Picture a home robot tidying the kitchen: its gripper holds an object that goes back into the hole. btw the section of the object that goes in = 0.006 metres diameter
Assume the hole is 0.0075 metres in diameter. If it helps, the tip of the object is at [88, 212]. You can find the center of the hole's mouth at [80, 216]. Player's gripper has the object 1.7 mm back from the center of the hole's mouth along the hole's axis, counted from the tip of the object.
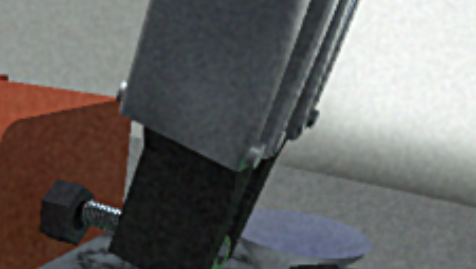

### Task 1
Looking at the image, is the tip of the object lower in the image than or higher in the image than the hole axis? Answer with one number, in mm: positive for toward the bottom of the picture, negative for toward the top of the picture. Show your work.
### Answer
Tip at [88, 212], hole at [80, 216]
Gap along the axis ≈ 1.7 mm
Pushed straight in, it lands at [81, 210]
Its miss has a component of 5.5 px toward the top of the picture
Scale that way ≈ 4.22 px/mm
Offset = 5.5 / 4.22 = 1.3 mm
Final answer: -1.3

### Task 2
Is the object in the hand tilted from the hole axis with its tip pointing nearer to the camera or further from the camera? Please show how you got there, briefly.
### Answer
If it were straight, the object would be seen about 65° from end-on
It's seen about 59° from end-on
Its rear end leans 65 - 59 = 6° nearer to the camera, so its tip points further from the camera
Final answer: further

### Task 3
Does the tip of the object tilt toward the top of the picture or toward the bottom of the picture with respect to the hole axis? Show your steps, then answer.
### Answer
Tip at [88, 212]
30 mm back along its center line: [200, 247]
If it were straight, that would be at [207, 240]
The difference has a component of 8.2 px toward the bottom of the picture
At about 4.6 px/mm, that's 8.2 / 4.6 = 1.8 mm
Its rear end leans asin(1.8 / 30) = 3° that way, so its tip points toward the top of the picture
Final answer: up
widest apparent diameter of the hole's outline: 32 px
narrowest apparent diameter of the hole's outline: 14 px
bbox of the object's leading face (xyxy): [80, 200, 95, 223]
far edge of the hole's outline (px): [87, 217]
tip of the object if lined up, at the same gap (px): [87, 217]
